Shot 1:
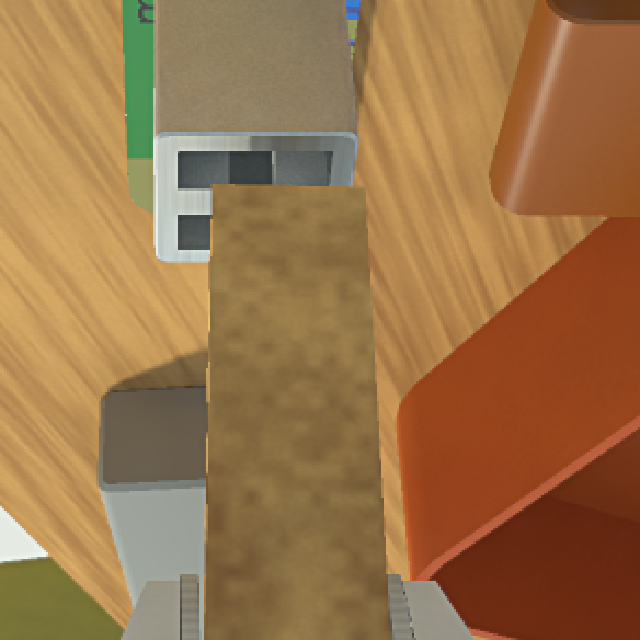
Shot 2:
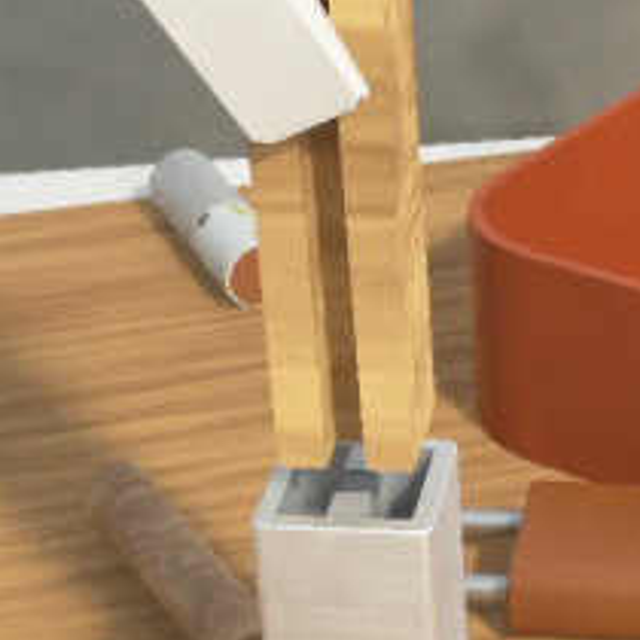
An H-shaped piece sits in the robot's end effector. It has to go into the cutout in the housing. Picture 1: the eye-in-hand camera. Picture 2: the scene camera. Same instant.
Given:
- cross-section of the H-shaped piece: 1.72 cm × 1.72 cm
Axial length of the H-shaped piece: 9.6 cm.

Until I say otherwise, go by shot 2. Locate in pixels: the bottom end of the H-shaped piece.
(359, 433)

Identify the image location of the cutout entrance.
(356, 480)

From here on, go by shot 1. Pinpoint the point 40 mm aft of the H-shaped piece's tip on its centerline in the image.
(289, 536)

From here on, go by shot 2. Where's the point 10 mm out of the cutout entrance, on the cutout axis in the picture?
(352, 414)

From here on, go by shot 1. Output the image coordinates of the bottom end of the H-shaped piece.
(284, 235)

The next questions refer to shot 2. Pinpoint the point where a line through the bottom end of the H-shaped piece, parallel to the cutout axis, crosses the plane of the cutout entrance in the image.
(361, 466)

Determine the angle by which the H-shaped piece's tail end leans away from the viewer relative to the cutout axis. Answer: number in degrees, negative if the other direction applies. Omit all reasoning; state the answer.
-1

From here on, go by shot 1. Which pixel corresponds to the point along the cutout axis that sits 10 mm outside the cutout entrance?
(254, 268)

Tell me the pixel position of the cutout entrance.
(252, 202)

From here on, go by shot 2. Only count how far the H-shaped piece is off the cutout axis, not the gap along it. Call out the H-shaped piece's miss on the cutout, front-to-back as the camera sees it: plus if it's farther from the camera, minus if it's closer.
+3.5 mm

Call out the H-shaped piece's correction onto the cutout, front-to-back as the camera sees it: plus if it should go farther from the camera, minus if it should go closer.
-3.5 mm

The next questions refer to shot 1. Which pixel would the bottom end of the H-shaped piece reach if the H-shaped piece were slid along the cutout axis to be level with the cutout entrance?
(282, 201)

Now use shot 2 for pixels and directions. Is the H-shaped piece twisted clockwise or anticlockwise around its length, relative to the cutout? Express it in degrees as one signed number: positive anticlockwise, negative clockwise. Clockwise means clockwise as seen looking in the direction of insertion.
0

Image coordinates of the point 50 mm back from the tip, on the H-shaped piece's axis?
(330, 83)

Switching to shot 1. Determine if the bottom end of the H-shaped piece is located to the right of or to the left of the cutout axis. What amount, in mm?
Right, 3.5 mm

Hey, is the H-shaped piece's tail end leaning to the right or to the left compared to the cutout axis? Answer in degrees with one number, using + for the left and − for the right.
+1

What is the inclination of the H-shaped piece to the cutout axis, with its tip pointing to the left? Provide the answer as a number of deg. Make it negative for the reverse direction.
-1
